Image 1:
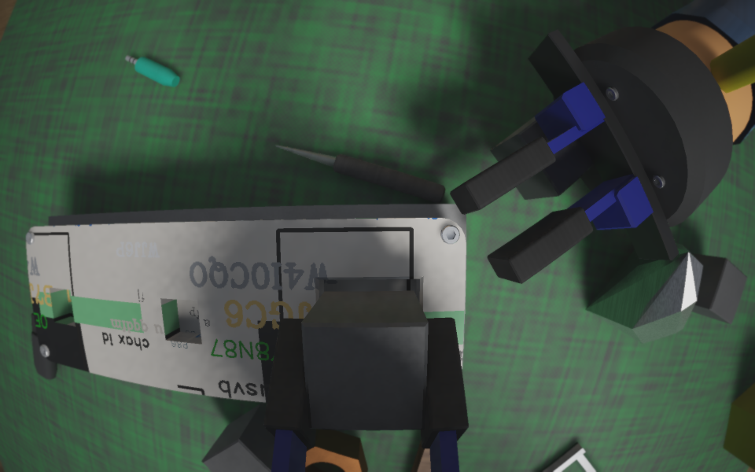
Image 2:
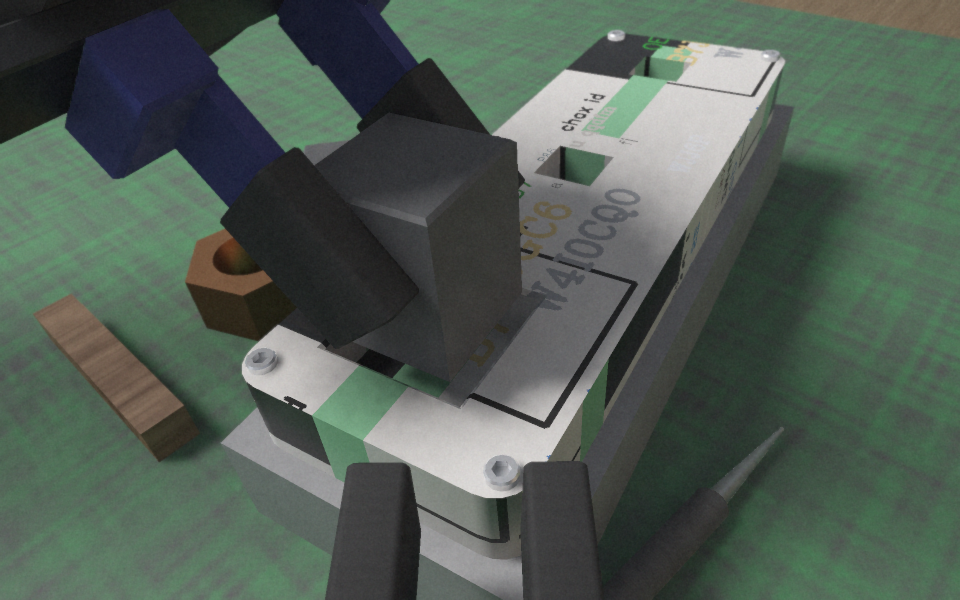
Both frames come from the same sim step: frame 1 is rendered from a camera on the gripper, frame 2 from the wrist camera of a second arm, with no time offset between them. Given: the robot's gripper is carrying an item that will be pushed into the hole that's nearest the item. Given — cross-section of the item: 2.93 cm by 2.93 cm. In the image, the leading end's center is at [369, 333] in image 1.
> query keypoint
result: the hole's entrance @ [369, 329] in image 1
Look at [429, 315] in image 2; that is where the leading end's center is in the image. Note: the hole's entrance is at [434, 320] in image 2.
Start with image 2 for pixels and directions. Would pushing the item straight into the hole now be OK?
Yes. It's lined up and straight, so guide it straight in.
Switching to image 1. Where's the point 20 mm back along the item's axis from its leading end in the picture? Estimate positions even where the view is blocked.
[367, 354]
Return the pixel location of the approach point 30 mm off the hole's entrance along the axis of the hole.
[366, 363]
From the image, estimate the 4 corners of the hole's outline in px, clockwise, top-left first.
[318, 280], [420, 279], [418, 373], [322, 373]
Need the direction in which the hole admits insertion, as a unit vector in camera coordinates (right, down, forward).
[0.02, -0.04, 1.00]
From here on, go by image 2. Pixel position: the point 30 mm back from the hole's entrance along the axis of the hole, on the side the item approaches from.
[416, 203]
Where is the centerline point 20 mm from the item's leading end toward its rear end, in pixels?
[417, 240]
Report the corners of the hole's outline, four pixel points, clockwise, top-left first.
[323, 345], [415, 256], [540, 297], [459, 403]
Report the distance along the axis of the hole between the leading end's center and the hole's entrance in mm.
1.3 mm
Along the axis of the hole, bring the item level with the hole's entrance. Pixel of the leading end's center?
[430, 319]
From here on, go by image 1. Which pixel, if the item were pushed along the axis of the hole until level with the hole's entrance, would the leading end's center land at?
[369, 331]
